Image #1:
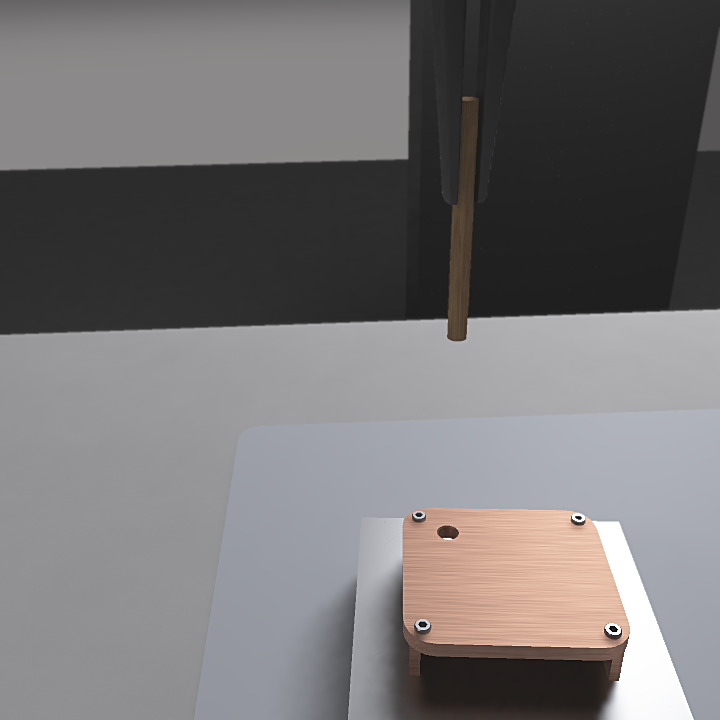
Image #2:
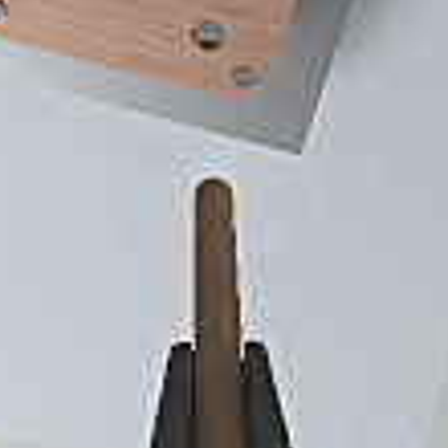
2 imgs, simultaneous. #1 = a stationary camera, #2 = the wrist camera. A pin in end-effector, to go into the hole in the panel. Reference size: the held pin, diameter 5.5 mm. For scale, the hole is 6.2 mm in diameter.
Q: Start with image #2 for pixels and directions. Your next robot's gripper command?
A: It's lined up and straight, so push it straight in.
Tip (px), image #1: [456, 337]
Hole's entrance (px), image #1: [447, 532]
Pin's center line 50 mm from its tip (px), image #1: [465, 162]
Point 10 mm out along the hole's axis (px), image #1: [449, 508]
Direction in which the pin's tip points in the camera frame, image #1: [0.02, 0.89, 0.46]
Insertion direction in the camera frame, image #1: [0.01, 0.89, 0.46]
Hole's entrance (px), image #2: [209, 34]
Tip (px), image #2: [213, 195]
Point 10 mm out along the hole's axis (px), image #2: [209, 51]
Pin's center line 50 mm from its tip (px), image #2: [219, 429]
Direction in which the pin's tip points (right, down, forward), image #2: [-0.01, -0.24, 0.97]
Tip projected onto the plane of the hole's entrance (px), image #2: [209, 34]
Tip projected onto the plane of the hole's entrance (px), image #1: [447, 532]
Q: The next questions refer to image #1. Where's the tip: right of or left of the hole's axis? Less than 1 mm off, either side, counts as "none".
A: none
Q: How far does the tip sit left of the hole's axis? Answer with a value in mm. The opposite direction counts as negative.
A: 0.1
